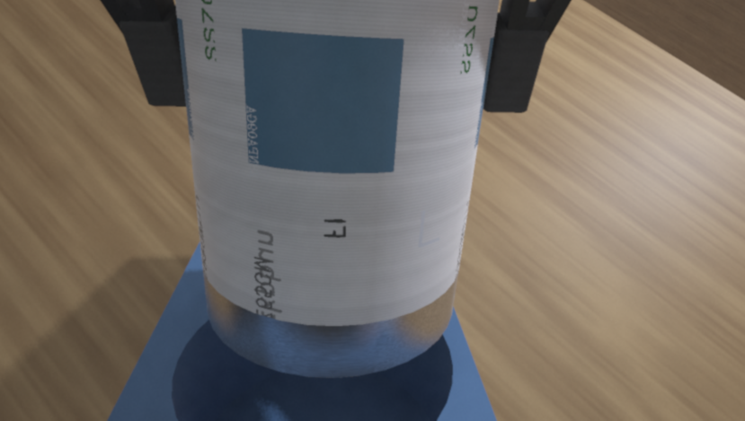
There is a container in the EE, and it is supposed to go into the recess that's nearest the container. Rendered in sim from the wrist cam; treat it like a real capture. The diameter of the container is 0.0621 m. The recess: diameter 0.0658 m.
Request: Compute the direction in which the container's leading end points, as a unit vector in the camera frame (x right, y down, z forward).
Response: [-0.06, 0.91, 0.40]

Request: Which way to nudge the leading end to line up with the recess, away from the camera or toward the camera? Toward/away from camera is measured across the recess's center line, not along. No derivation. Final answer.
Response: Toward

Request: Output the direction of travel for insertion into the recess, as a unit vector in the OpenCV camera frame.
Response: [-0.03, 0.91, 0.42]

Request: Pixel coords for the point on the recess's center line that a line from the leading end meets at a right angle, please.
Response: (316, 329)

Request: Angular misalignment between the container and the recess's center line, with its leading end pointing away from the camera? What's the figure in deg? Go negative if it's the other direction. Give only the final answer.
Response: -1

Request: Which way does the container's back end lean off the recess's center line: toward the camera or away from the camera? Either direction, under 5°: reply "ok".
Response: ok

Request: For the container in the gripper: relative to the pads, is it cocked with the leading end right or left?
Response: Left

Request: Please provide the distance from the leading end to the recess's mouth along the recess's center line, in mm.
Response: 7.9 mm

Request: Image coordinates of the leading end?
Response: (333, 296)

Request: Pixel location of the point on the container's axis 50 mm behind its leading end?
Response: (338, 106)

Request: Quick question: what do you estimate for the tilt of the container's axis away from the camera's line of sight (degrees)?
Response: 55°

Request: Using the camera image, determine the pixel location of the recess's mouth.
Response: (317, 354)

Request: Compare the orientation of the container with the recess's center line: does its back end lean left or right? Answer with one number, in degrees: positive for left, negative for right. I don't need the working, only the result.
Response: -2

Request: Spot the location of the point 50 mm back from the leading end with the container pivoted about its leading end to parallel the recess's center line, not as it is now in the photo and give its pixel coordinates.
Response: (330, 107)

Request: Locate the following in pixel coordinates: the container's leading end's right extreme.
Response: (440, 294)
